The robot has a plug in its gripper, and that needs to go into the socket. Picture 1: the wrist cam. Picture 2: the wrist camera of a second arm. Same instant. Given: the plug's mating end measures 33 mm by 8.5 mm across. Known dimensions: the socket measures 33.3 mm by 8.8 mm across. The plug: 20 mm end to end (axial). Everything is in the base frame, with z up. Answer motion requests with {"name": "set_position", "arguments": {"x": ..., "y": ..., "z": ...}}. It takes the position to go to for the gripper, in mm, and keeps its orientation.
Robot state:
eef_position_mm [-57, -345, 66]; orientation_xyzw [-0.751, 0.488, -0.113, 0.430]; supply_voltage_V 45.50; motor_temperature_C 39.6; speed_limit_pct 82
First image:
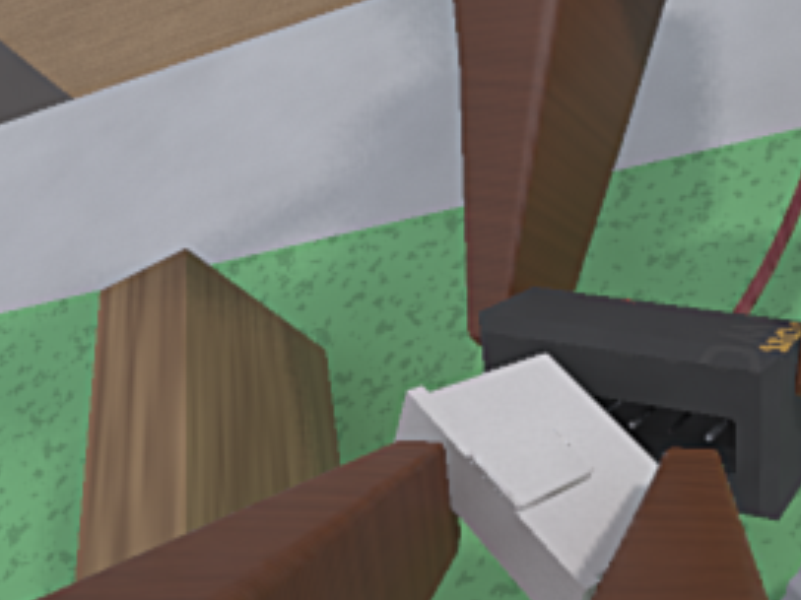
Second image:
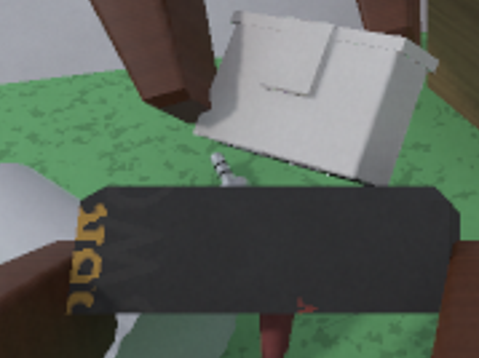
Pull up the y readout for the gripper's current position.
-345
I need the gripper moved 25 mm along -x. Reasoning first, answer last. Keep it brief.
Now at [-57, -345, 66]
Move by [-25, 0, 0]
x: -57 - 25 = -82
y: -345 + 0 = -345
z: 66 + 0 = 66
Answer: {"name": "set_position", "arguments": {"x": -82, "y": -345, "z": 66}}
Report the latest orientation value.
[-0.751, 0.488, -0.113, 0.430]
